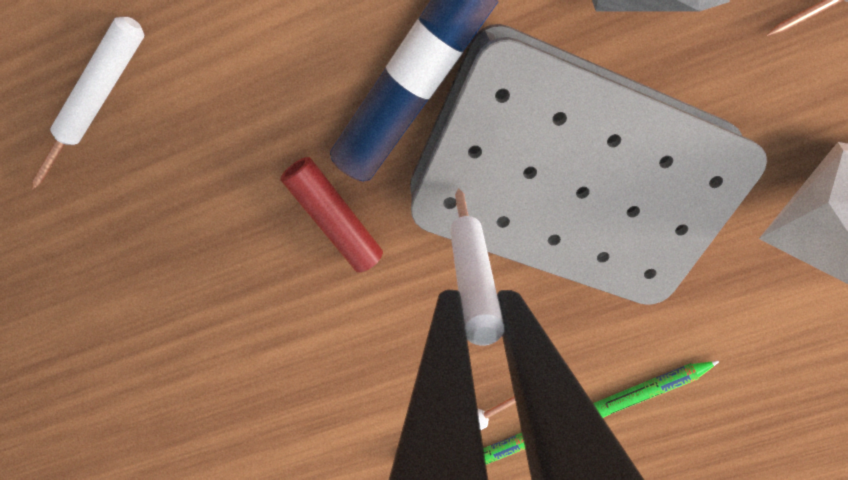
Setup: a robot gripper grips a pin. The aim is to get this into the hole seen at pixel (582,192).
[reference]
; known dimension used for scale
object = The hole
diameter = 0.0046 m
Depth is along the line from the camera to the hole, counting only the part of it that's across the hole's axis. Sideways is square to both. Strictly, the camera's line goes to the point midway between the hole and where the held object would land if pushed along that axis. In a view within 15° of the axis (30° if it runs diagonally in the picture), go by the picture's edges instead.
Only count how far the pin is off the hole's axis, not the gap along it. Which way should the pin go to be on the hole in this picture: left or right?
right
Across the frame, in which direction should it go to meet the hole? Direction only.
right
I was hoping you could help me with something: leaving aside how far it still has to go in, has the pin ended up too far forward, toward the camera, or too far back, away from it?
forward
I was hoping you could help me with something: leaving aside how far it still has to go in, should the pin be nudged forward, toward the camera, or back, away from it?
back
